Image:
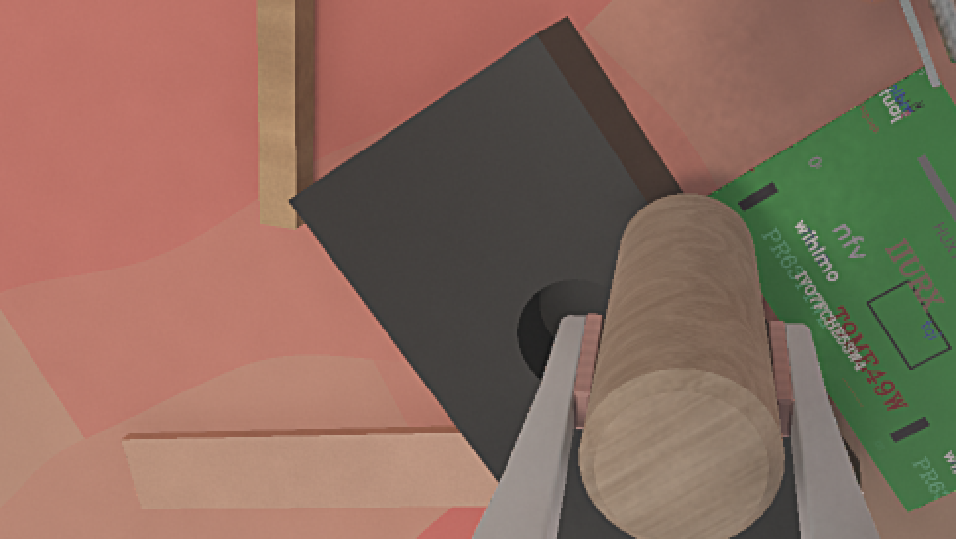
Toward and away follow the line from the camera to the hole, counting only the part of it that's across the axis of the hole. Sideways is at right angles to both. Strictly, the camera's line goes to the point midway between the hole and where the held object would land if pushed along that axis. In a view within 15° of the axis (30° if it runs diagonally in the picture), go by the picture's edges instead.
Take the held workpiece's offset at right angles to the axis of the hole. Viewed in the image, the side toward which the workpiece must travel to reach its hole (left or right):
Left
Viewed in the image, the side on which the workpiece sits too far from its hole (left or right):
Right
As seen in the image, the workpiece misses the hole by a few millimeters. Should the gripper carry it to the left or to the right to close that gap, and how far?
To the left, 12 mm
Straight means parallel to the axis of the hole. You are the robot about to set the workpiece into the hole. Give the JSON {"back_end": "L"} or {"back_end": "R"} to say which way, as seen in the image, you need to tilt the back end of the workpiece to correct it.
{"back_end": "L"}
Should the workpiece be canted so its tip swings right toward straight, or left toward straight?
Right
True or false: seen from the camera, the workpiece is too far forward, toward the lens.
True
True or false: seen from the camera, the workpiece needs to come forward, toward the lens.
False
